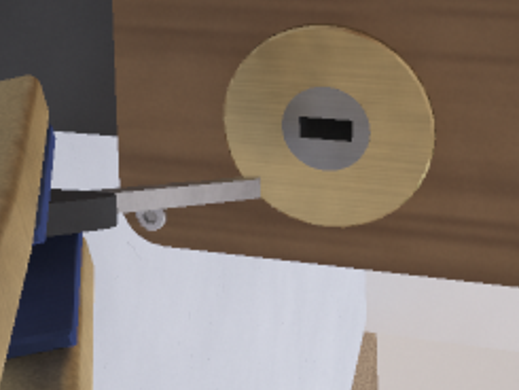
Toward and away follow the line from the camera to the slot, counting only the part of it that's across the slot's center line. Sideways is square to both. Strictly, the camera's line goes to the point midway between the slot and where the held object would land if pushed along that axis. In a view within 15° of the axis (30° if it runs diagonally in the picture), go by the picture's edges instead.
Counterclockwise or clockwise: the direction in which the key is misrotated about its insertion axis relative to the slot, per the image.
counterclockwise
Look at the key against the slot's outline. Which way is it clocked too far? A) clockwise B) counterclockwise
B
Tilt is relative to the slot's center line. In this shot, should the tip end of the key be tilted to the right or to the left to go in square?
It should be tilted to the left.
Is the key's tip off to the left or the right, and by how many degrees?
The right, 33°
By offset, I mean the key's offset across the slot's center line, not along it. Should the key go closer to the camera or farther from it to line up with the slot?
Closer
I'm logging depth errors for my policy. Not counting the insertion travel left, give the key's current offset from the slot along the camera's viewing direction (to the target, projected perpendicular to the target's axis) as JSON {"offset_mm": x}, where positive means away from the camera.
{"offset_mm": 9.0}
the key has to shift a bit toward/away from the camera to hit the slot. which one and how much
toward, 9.0 mm
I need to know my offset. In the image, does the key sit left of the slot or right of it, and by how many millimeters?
Left of it, 4.8 mm
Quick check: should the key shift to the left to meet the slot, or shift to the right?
It should shift to the right.
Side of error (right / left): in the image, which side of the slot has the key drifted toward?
Left
